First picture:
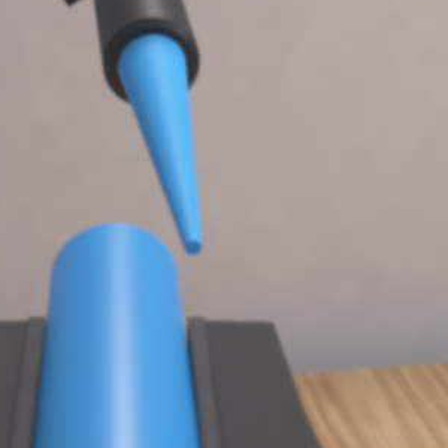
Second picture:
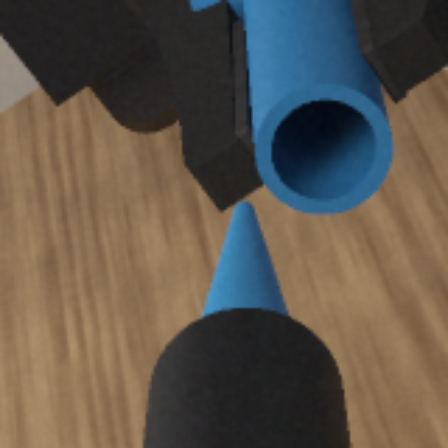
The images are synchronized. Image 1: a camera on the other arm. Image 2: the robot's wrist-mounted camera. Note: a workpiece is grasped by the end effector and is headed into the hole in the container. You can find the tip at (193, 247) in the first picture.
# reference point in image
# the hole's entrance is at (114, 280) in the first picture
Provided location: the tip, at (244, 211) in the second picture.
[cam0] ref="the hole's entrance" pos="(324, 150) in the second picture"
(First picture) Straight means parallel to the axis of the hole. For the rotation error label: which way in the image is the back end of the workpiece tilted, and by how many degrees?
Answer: Left, 3°
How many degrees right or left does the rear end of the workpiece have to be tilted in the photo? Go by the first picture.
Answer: 3° right.
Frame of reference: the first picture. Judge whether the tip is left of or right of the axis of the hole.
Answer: Right
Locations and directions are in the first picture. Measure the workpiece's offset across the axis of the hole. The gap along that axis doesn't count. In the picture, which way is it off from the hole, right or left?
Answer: right
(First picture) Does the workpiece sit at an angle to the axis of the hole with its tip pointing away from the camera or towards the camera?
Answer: Away
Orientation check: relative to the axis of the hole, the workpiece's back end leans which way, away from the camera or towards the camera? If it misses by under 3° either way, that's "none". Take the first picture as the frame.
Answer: Towards
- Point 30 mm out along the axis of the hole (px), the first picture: (112, 175)
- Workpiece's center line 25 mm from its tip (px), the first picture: (169, 145)
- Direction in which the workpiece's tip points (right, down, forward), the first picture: [0.09, 0.55, -0.83]
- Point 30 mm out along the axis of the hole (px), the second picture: (343, 279)
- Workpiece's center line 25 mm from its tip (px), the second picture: (245, 290)
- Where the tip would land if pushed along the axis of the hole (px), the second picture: (243, 189)
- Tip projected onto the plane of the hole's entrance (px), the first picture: (196, 269)
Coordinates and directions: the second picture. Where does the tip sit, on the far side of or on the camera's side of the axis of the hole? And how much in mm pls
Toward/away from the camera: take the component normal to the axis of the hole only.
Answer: 3.3 mm to the far side
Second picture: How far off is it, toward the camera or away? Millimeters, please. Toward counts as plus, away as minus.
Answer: -3.3 mm
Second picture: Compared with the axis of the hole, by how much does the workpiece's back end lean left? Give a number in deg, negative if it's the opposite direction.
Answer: 0
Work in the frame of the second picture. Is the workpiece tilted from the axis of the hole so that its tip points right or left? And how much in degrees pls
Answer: 0°
